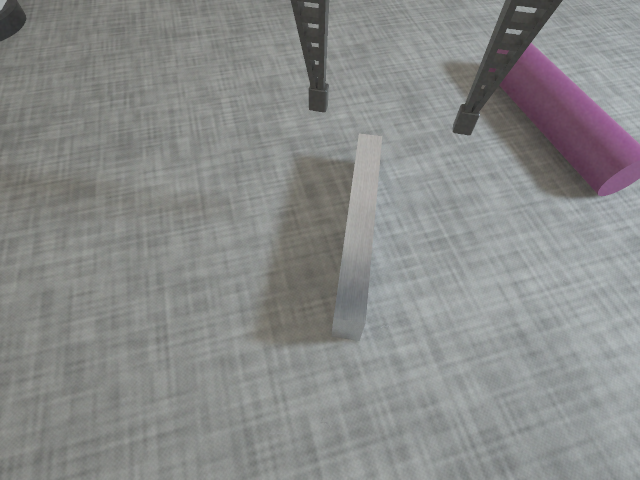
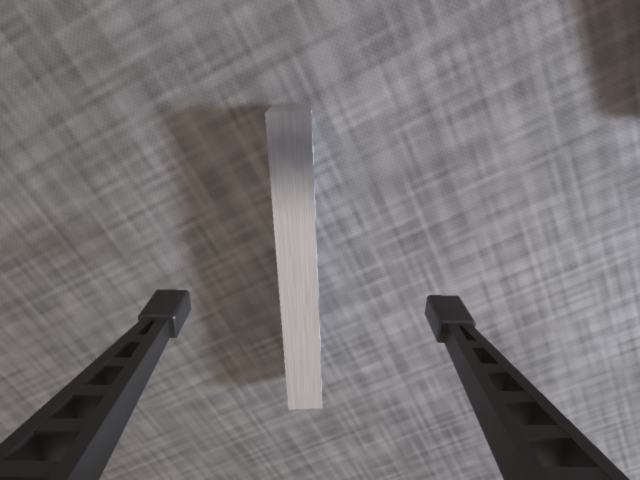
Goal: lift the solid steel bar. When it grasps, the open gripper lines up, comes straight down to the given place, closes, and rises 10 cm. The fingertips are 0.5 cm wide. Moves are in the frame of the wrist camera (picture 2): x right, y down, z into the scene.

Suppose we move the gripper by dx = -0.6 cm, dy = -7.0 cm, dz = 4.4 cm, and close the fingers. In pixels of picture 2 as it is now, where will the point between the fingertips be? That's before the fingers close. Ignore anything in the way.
(297, 118)

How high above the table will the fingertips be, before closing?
2.2 cm

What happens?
It swings in the fingers, since they grip too far from its center of mass.

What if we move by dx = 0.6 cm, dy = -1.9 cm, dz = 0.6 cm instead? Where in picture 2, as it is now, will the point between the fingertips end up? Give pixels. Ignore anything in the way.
(327, 240)

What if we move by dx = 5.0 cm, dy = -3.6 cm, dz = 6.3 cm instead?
(421, 204)

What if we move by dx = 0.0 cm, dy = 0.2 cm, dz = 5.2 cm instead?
(312, 288)

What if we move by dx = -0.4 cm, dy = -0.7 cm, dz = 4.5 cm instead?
(303, 268)

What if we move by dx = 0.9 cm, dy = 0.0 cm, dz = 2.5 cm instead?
(336, 292)

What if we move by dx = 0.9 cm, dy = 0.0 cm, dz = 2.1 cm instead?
(334, 293)

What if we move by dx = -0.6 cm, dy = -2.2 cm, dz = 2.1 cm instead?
(293, 231)
